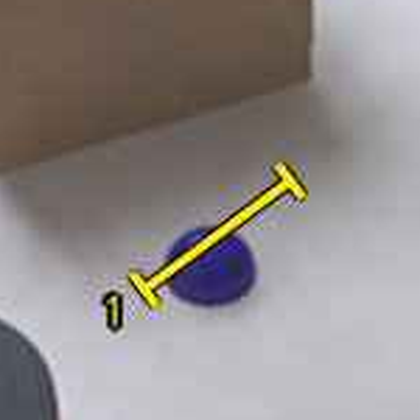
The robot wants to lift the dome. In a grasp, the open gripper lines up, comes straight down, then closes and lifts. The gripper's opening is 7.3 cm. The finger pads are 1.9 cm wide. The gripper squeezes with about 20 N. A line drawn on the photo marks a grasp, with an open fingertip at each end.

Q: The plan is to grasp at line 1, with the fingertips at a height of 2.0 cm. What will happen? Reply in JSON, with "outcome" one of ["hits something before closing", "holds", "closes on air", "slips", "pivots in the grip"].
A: {"outcome": "closes on air"}
